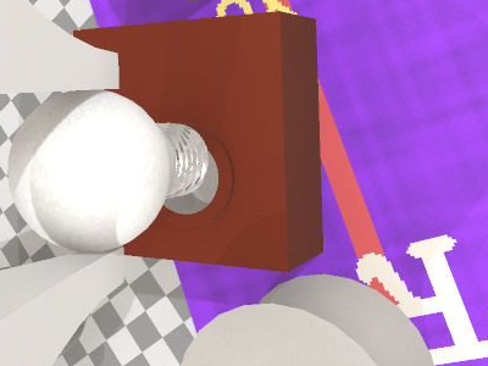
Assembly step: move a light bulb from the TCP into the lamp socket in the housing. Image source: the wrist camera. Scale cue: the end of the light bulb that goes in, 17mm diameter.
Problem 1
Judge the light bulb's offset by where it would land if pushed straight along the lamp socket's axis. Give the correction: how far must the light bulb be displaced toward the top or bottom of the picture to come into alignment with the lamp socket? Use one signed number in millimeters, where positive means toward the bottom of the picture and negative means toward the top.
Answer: +4 mm

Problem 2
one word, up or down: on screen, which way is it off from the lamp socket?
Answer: up

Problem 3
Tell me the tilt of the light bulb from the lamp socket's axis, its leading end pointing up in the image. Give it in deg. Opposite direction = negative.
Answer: -1

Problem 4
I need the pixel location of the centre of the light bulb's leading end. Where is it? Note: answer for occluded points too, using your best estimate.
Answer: x=177, y=159

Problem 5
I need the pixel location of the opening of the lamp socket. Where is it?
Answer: x=183, y=175

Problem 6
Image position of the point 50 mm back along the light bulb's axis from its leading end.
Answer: x=45, y=174

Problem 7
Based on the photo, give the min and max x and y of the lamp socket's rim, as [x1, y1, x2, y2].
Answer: [149, 138, 218, 214]

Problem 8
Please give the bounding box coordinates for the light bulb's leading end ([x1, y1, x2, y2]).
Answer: [148, 125, 207, 192]

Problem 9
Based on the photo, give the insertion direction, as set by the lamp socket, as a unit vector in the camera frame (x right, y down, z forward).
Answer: [0.57, -0.01, 0.82]

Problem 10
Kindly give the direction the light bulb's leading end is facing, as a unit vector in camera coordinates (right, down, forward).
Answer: [0.57, 0.01, 0.82]

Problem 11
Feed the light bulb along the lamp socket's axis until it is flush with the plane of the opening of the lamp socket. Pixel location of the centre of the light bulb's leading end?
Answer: x=182, y=158
